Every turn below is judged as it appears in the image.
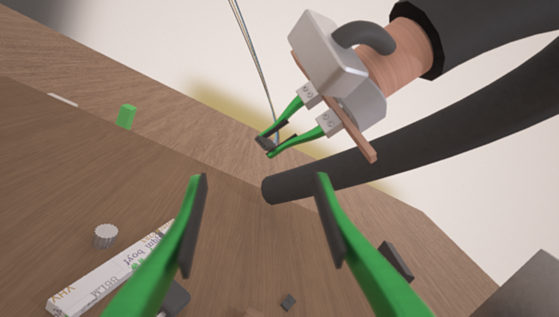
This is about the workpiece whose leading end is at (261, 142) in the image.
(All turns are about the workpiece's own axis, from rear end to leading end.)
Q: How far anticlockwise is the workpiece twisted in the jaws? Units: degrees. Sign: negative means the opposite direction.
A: +11
